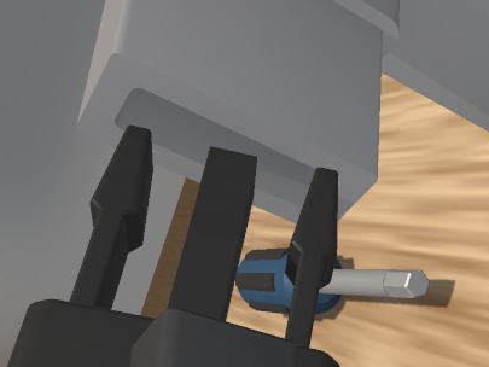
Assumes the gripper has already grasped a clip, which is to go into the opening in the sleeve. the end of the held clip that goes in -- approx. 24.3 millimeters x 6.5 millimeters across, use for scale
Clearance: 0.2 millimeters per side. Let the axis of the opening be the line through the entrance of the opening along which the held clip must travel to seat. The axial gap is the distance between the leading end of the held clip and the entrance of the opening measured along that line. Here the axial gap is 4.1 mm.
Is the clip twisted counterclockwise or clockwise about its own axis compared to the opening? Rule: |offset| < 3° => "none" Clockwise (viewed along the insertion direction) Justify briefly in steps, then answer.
Across its tip, its midline runs from [128, 146] to [334, 191]
Matched to the opening, that would run from [134, 118] to [321, 215]
So it's rolled about 23° counterclockwise
Answer: Counterclockwise
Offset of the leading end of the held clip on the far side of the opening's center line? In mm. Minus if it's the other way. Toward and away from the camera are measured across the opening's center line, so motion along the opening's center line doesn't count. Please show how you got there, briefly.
Tip at [233, 169], opening at [232, 154]
Gap along the axis ≈ 4.1 mm
Pushed straight in, it lands at [237, 140]
Its miss has a component of 15.3 px toward the camera
Scale that way ≈ 6.32 px/mm
Offset = 15.3 / 6.32 = 2.4 mm
Answer: -2.4
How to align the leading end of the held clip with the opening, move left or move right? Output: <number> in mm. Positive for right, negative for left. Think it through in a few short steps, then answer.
Tip at [233, 169], opening at [232, 154]
Gap along the axis ≈ 4.1 mm
Pushed straight in, it lands at [237, 140]
Its miss has a component of 3.0 px right
Scale that way ≈ 9.36 px/mm
Offset = 3.0 / 9.36 = 0.3 mm
Answer: -0.3
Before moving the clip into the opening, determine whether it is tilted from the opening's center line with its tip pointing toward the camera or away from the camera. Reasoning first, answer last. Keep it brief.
If it were straight, the clip would be seen about 49° from end-on
It's seen about 48° from end-on
Its rear end leans 49 - 48 = 1° toward the camera, so its tip points away from the camera
Answer: Away
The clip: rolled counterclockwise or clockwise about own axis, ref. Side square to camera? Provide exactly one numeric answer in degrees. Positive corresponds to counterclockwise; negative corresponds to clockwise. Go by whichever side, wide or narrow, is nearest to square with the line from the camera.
7
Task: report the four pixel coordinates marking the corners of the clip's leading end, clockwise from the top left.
[126, 123], [339, 171], [330, 211], [130, 168]
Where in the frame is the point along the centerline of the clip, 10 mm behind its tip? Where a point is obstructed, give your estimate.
[215, 243]
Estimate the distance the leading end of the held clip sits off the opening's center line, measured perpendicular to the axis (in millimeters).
2.4 mm
